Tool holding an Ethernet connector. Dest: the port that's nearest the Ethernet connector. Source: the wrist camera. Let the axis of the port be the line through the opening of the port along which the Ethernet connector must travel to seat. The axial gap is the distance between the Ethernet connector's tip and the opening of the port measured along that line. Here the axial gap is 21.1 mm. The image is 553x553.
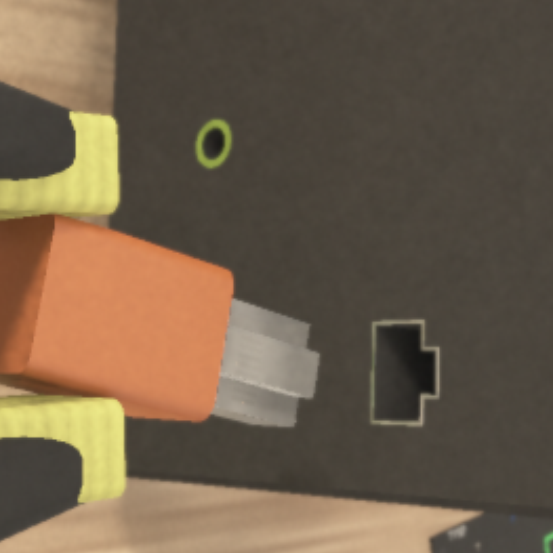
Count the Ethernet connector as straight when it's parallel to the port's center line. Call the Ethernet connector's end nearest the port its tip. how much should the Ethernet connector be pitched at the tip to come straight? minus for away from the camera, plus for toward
-4°

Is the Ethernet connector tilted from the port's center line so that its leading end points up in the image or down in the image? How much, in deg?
Down, 9°

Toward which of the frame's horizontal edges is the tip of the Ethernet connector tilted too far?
Toward the bottom edge

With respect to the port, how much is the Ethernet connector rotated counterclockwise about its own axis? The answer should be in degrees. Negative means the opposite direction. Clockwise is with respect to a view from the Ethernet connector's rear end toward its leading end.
-1

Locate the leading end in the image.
(282, 375)

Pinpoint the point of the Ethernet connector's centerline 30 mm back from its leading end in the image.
(67, 312)

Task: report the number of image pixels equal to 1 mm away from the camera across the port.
6.7

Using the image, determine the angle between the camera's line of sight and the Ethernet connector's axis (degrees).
47°

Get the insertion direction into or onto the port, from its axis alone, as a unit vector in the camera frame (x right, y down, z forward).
[0.77, 0.09, 0.63]

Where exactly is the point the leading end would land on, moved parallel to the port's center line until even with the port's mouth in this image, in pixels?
(398, 383)

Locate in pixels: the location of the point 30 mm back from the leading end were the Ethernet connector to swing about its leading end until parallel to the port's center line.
(74, 360)
